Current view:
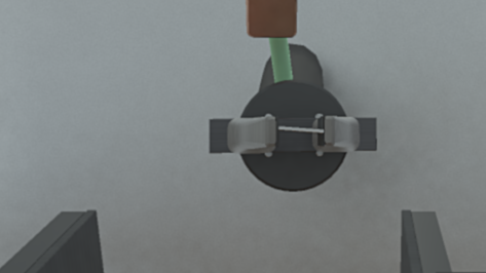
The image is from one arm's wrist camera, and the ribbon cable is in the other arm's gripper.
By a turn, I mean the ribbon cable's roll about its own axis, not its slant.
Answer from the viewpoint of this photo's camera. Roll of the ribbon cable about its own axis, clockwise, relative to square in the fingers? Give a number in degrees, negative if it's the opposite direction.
5
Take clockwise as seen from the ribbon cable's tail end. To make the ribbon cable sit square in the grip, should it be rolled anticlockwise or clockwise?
Clockwise
